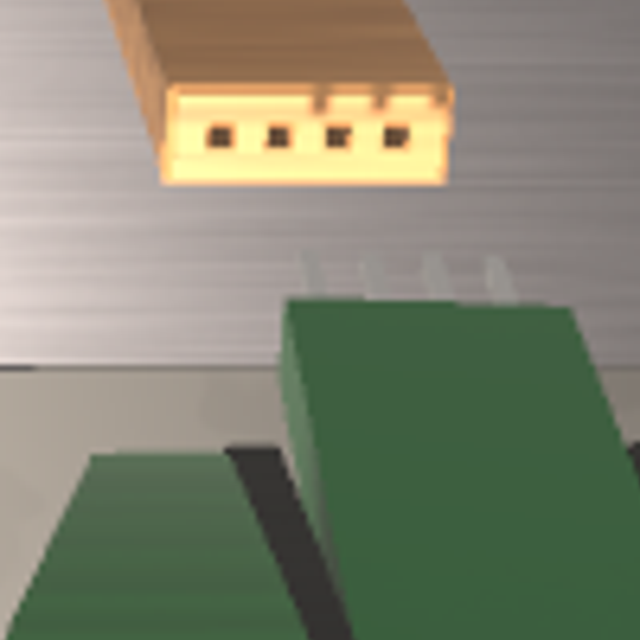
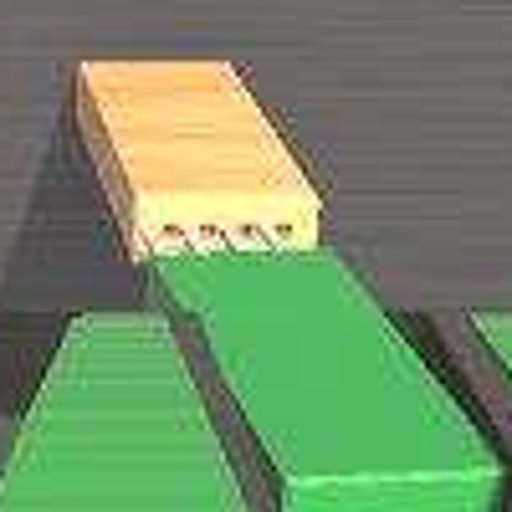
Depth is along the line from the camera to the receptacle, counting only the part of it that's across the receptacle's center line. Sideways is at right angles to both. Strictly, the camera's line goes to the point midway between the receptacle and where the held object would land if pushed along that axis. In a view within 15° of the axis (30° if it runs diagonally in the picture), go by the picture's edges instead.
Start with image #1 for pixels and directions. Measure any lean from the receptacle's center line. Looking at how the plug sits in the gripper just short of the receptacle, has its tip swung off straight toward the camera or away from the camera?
Its tip has swung 4° away from the camera.
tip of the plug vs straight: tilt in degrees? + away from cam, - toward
+4°
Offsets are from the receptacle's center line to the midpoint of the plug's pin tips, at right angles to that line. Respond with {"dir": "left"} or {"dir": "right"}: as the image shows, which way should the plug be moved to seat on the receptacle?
{"dir": "left"}
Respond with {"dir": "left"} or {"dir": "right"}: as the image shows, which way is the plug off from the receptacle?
{"dir": "right"}
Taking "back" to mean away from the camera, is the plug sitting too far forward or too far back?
too far back
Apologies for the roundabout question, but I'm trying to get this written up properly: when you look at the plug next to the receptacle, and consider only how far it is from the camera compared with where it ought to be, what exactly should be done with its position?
Move it closer to the camera
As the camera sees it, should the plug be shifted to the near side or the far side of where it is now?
the near side
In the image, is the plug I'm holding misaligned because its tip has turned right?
Yes
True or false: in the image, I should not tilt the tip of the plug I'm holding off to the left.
False
